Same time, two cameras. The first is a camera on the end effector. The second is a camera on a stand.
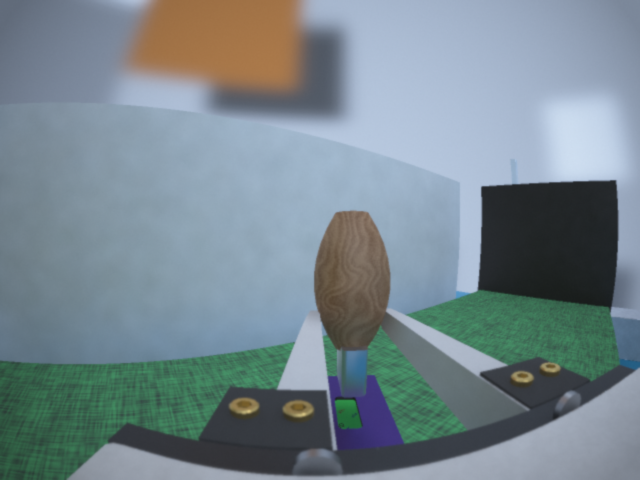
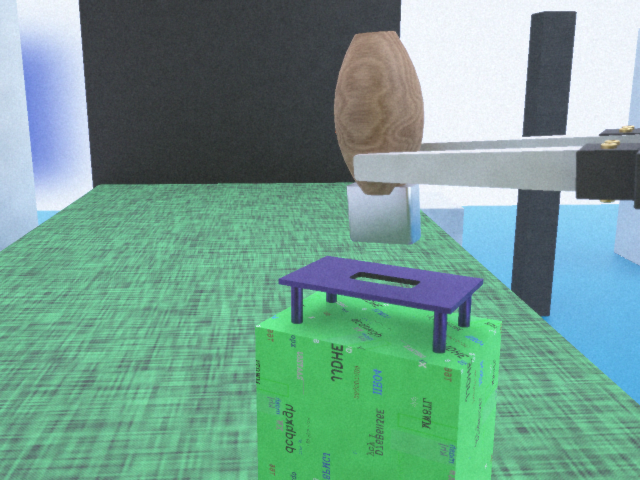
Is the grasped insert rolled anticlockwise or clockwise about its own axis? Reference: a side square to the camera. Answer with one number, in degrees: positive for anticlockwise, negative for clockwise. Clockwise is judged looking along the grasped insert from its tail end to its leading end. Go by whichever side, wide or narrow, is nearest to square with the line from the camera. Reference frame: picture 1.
8.0

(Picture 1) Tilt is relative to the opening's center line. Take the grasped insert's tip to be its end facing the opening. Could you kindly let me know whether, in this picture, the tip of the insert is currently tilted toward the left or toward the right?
The tip is tilted toward the right.

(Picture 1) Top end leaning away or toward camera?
away

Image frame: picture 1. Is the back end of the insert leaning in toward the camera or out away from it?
away
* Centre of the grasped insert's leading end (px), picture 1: (350, 383)
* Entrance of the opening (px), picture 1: (347, 411)
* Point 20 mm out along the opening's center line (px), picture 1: (350, 378)
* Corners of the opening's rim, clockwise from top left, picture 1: (334, 396), (355, 396), (363, 427), (338, 428)
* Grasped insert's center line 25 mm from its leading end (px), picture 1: (351, 335)
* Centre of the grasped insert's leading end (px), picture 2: (385, 239)
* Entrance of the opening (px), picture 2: (384, 279)
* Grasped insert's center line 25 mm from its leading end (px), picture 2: (382, 178)
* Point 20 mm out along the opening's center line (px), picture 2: (385, 232)
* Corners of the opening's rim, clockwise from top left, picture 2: (347, 278), (359, 271), (422, 281), (411, 288)
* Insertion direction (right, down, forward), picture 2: [0.00, 0.97, 0.24]
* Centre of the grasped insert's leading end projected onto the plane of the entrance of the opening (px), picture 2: (384, 279)
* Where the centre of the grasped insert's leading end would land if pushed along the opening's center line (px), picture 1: (347, 411)

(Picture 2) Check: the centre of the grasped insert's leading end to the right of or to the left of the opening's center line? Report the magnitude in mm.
0 mm
